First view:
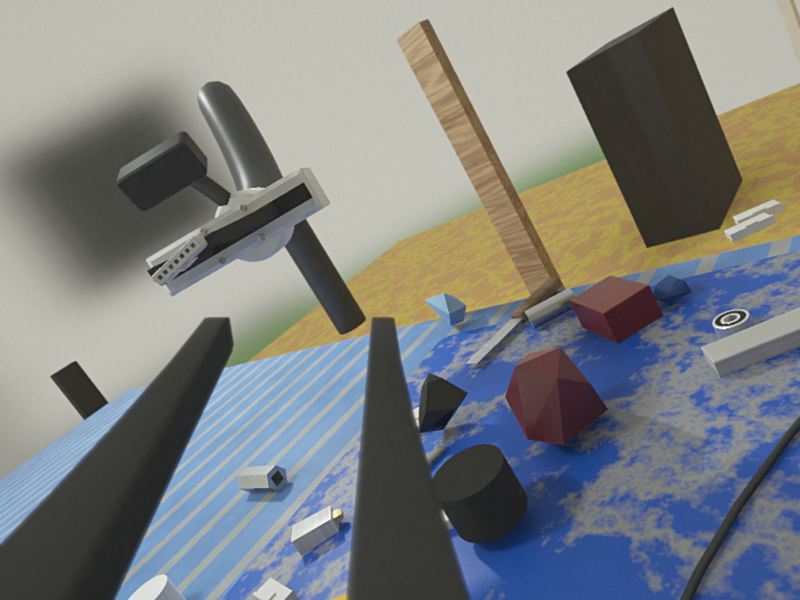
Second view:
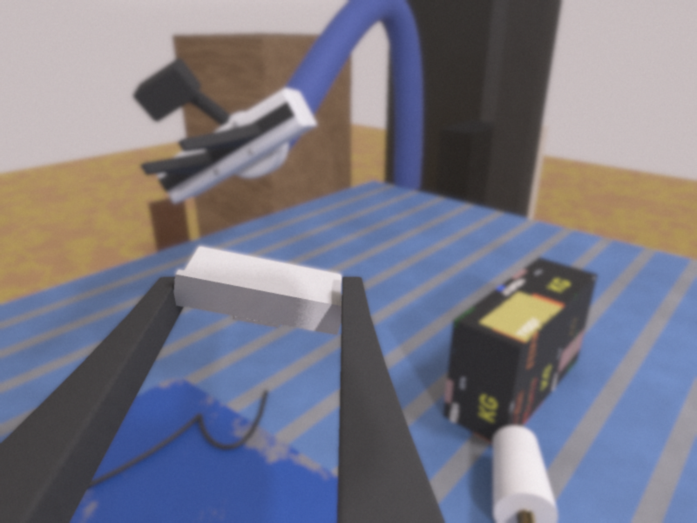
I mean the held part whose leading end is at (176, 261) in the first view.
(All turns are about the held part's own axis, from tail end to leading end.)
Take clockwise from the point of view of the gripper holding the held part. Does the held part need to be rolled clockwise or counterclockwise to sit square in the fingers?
counterclockwise
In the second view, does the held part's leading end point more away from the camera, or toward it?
away
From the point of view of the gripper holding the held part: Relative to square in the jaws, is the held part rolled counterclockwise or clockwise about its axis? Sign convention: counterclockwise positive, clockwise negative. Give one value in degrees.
-13
